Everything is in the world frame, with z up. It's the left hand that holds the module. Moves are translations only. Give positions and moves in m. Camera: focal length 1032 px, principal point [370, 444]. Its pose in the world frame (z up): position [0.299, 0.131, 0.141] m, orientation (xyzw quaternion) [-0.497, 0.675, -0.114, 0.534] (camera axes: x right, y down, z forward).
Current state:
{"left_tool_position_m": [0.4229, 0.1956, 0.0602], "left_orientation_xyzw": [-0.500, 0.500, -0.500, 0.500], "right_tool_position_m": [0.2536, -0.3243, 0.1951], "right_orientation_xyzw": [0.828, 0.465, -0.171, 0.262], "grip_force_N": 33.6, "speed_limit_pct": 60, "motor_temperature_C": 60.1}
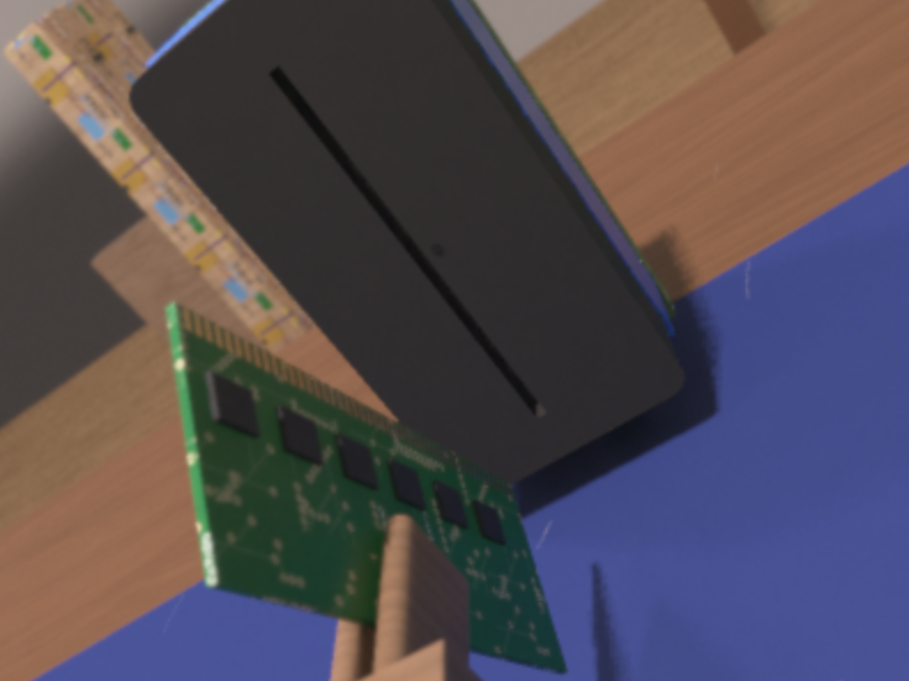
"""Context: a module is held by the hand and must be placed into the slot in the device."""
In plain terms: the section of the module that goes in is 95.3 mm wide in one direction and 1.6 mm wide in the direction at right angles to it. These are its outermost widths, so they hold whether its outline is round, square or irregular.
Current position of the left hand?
[0.4229, 0.1956, 0.0602]
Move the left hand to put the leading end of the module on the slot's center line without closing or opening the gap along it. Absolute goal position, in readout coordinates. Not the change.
[0.4229, 0.1891, 0.0588]
